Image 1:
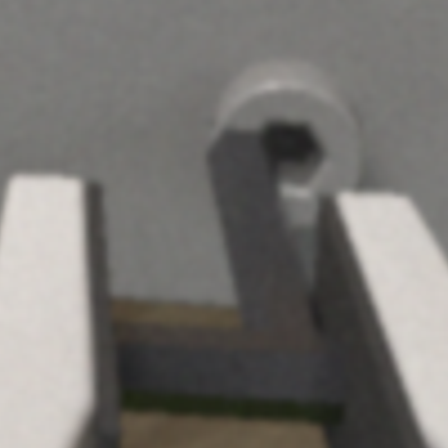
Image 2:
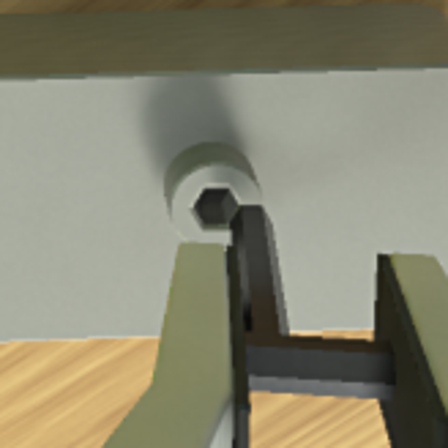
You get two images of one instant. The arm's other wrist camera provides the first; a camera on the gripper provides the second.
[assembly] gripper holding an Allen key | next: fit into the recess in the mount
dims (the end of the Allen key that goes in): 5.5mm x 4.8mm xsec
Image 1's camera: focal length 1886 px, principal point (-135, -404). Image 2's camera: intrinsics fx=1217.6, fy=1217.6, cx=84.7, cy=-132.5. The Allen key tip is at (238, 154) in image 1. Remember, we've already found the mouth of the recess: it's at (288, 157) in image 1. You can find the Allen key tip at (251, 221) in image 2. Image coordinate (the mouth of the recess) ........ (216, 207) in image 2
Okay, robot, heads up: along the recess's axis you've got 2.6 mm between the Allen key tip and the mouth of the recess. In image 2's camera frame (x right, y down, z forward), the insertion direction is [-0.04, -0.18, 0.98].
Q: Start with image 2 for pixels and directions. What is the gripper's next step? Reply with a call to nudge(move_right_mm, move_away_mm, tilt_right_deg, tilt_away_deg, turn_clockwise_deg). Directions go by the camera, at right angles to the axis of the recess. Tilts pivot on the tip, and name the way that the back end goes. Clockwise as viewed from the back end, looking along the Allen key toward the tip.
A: nudge(-3.6, -2.0, 6, 6, -2)
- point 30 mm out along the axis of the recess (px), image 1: (291, 308)
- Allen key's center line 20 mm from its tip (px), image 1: (267, 267)
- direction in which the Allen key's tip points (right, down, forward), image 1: [0.09, -0.12, 0.99]
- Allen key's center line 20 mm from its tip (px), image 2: (259, 293)
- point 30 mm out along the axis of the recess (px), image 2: (256, 334)
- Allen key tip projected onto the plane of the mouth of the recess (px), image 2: (247, 212)
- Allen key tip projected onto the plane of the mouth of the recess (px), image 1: (238, 144)
